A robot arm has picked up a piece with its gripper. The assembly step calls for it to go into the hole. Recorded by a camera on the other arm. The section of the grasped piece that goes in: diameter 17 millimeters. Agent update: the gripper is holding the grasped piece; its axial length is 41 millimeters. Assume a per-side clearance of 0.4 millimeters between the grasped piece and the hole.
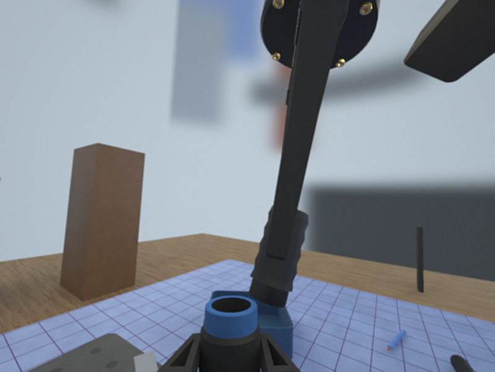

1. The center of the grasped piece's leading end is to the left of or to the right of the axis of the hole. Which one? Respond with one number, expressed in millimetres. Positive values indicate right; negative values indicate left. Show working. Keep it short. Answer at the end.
Tip at (266, 299), hole at (231, 304)
Gap along the axis ≈ 2.6 mm
Pushed straight in, it lands at (266, 305)
Its miss has a component of 35.2 px right
Scale that way ≈ 2.26 px/mm
Offset = 35.2 / 2.26 = 15.6 mm
Answer: 15.6
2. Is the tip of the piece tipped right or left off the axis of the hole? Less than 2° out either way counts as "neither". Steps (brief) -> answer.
Tip at (266, 299)
10 mm back along its center line: (272, 276)
If it were straight, that would be at (266, 275)
The difference has a component of 6.5 px right
At about 2.22 px/mm, that's 6.5 / 2.22 = 2.9 mm
Its rear end leans asin(2.9 / 10) = 17° that way, so its tip points left
Answer: Left
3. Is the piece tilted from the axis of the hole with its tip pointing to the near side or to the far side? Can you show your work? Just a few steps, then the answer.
Tip at (266, 299)
10 mm back along its center line: (272, 276)
If it were straight, that would be at (266, 275)
The difference has a component of 0.6 px to the far side
At about 0.6 px/mm, that's 0.6 / 0.6 = 1.0 mm
Its rear end leans asin(1.0 / 10) = 6° that way, so its tip points to the near side
Answer: Near side
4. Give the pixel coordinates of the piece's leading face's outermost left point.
(249, 293)
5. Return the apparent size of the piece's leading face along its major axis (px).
38
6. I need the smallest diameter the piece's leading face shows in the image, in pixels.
7
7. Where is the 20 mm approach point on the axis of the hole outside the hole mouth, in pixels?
(232, 257)
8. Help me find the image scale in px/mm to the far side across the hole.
0.9
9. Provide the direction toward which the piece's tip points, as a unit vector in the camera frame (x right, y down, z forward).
[-0.30, 0.92, -0.26]
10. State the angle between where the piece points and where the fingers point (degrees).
10
